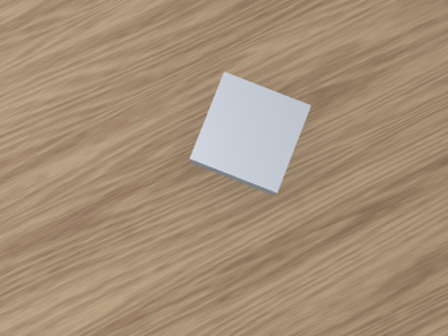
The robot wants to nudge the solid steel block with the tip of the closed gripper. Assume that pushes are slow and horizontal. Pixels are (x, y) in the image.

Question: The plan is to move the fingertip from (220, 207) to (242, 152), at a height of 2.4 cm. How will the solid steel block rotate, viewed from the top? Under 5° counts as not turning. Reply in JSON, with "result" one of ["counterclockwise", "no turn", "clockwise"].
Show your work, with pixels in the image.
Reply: In the image, it goes mostly up.
The center of mass is at (249, 135).
The push's line passes through the center of mass.
Pushing up, through the center of mass, slides it with almost no turn.
Answer: {"result": "no turn"}
